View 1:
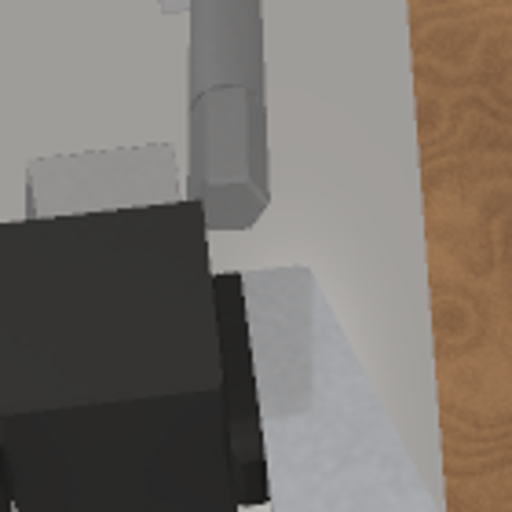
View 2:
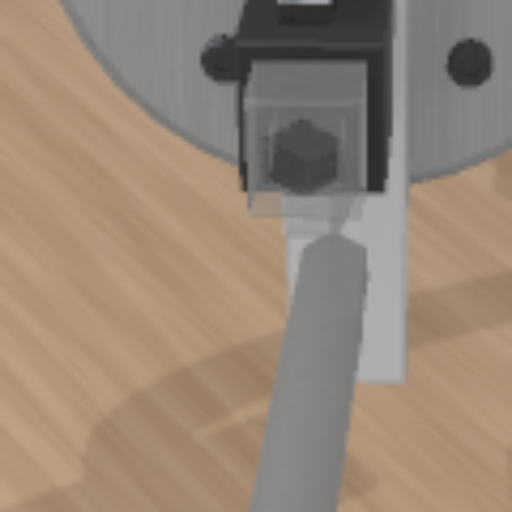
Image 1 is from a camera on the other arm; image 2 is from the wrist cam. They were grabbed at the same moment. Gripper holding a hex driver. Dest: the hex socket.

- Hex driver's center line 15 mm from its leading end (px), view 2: (317, 369)
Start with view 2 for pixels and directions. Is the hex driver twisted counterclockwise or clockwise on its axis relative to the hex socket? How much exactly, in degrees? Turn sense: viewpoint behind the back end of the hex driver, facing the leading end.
2.0° counterclockwise
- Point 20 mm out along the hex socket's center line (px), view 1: (99, 30)
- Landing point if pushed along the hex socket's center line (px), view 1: (228, 209)
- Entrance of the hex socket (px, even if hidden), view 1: (107, 197)
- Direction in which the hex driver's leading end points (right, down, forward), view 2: [0.07, -0.64, 0.77]
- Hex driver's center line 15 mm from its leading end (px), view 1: (226, 73)
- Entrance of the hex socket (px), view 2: (303, 162)
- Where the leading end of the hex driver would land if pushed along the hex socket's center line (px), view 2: (336, 259)
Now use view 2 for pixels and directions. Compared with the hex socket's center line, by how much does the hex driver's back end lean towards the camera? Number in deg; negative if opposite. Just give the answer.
-4.8
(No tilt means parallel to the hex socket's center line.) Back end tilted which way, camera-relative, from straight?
Away from the camera.
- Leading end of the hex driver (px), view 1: (228, 207)
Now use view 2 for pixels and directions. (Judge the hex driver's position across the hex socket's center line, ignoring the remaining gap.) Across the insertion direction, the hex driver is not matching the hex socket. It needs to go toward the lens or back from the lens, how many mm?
Toward the lens, 7.6 mm.
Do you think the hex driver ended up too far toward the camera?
No
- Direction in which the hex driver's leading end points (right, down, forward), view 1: [0.02, 0.60, -0.80]
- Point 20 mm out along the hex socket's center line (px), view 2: (280, 285)
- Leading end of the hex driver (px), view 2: (336, 260)
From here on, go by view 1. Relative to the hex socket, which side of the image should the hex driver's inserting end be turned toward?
Right
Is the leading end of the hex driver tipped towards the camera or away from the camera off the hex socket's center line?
Away
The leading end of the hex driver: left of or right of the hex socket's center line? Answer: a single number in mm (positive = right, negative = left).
8.2
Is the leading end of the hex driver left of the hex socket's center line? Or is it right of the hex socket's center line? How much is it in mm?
8.2 mm right
